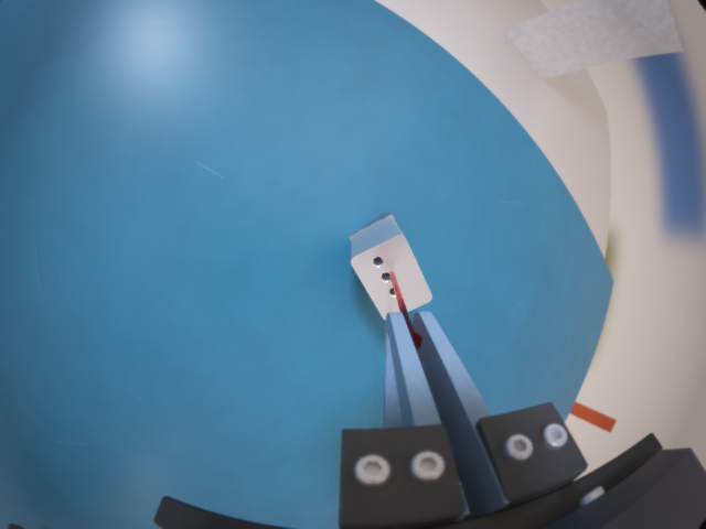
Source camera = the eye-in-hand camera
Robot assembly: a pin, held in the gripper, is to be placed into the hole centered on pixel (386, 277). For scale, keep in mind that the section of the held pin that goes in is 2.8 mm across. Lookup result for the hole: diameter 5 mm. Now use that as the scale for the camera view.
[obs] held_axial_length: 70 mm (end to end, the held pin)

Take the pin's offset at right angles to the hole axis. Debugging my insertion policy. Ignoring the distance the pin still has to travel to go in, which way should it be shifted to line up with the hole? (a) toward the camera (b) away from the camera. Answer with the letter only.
b
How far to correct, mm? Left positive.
3.5 mm
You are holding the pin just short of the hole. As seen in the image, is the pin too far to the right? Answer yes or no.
Yes
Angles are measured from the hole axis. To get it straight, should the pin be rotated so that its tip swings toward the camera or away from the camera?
Toward the camera
